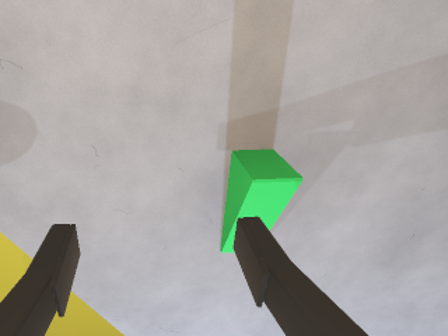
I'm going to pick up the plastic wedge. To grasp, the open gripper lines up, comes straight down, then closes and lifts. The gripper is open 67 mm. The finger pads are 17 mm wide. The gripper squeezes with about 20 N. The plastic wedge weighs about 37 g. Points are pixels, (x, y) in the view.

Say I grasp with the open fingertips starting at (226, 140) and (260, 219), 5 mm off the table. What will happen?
A finger hits the plastic wedge on the way in.
